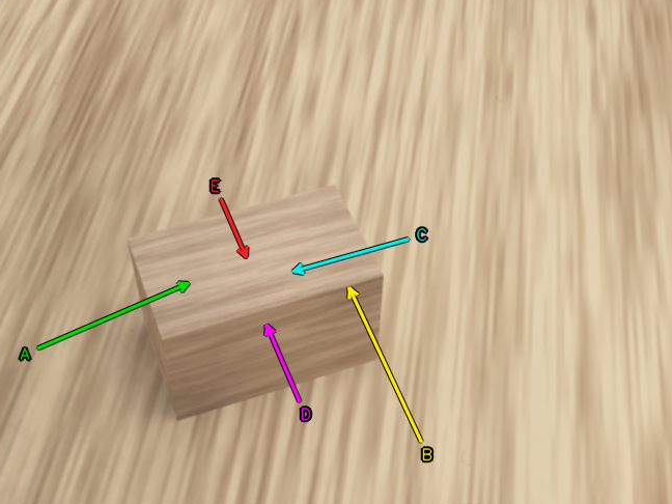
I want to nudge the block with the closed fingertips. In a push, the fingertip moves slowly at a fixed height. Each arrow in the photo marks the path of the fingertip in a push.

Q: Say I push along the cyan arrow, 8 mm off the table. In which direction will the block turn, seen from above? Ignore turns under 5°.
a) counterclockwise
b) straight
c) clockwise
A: a
